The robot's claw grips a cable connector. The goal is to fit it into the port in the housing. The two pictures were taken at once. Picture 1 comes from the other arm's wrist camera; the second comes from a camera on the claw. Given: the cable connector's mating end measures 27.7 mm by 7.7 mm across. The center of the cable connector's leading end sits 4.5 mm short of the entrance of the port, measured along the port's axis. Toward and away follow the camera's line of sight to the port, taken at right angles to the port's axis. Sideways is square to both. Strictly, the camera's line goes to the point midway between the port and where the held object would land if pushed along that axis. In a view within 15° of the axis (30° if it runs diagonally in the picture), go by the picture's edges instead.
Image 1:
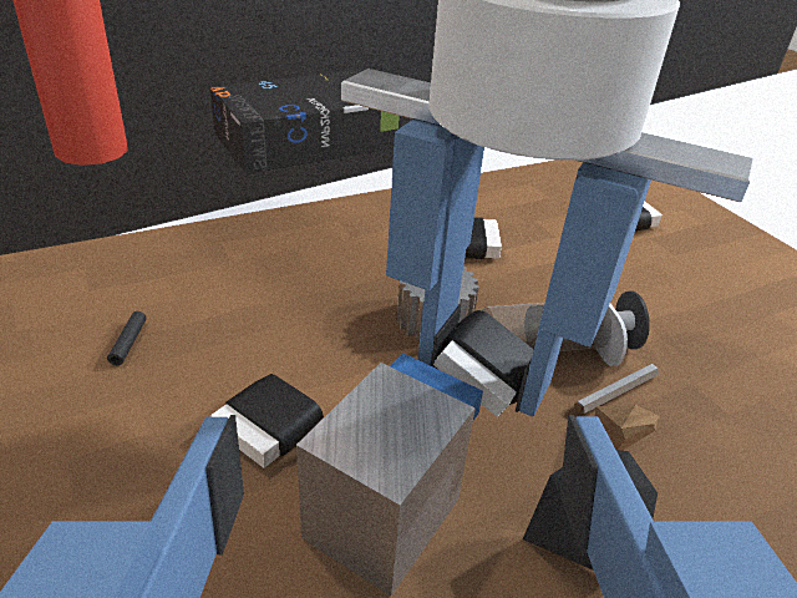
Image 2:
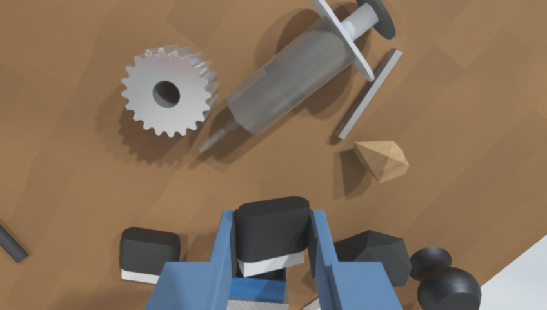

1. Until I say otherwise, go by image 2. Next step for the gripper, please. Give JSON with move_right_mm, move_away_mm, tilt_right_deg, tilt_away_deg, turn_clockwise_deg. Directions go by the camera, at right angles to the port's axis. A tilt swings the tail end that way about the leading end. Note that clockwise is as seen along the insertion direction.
{"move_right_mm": -8.6, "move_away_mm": 0.3, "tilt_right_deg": 3, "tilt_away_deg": -2, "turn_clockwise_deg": 22}
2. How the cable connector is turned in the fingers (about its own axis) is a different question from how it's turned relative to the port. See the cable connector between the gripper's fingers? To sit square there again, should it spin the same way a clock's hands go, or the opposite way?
It should spin the same way as a clock's hands, by 22°.
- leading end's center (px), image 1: (469, 384)
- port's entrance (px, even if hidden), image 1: (440, 382)
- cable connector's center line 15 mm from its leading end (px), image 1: (487, 360)
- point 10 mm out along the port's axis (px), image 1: (454, 366)
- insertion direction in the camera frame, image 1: [-0.54, 0.49, -0.69]
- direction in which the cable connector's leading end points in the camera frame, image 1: [-0.49, 0.47, -0.73]
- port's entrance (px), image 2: (251, 270)
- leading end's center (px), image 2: (271, 264)
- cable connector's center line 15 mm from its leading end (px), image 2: (273, 234)
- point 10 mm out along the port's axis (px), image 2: (253, 251)
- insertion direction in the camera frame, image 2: [-0.09, 0.92, 0.37]
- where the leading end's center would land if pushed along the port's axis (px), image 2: (271, 272)
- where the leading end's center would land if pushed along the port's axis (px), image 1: (463, 392)
